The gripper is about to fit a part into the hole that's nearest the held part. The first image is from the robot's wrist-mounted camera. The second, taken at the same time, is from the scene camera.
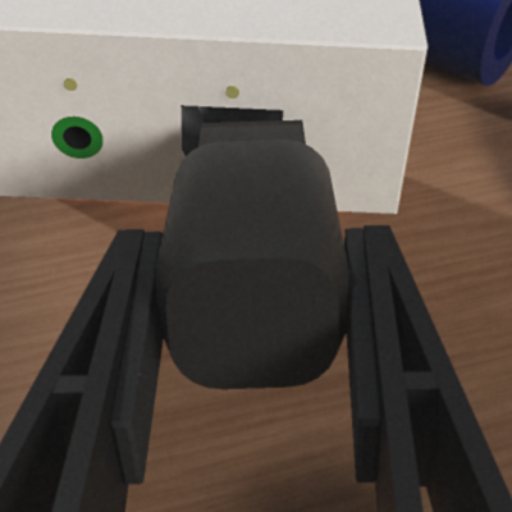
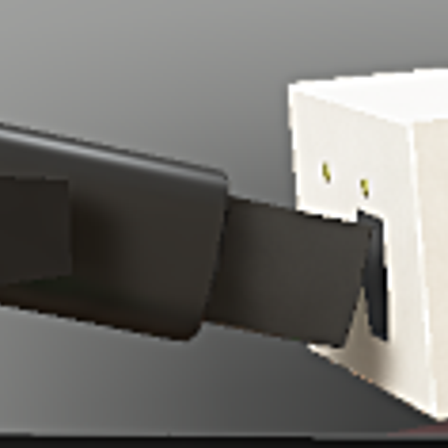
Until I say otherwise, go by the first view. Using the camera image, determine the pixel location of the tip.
[254, 163]

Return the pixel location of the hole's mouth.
[231, 144]

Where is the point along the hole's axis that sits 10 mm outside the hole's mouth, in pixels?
[228, 186]

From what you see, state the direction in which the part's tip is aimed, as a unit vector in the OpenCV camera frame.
[-0.01, -0.47, 0.89]

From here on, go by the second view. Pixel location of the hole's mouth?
[374, 276]

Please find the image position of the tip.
[347, 287]

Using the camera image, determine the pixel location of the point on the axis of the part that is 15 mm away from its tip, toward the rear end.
[211, 258]

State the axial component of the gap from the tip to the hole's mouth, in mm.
4

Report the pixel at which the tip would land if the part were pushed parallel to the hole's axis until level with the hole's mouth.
[380, 283]

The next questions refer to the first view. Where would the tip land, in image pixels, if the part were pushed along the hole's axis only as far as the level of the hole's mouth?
[254, 148]

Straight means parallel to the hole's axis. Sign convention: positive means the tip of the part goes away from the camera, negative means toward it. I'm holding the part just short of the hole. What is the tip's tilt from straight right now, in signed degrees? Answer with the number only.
18

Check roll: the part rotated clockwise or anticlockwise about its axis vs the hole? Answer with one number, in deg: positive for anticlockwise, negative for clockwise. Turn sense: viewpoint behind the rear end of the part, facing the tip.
4

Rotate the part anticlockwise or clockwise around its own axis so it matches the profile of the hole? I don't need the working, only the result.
Clockwise

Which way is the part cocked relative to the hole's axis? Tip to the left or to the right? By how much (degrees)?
0 deg

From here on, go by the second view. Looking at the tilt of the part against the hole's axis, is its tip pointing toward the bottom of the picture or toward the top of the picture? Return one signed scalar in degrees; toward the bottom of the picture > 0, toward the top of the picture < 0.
17

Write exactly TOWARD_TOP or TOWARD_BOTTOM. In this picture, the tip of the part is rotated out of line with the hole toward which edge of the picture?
TOWARD_BOTTOM

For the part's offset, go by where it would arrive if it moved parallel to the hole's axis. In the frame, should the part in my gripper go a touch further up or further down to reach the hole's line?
up

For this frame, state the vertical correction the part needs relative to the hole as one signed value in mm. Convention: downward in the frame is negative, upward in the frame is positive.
+1 mm
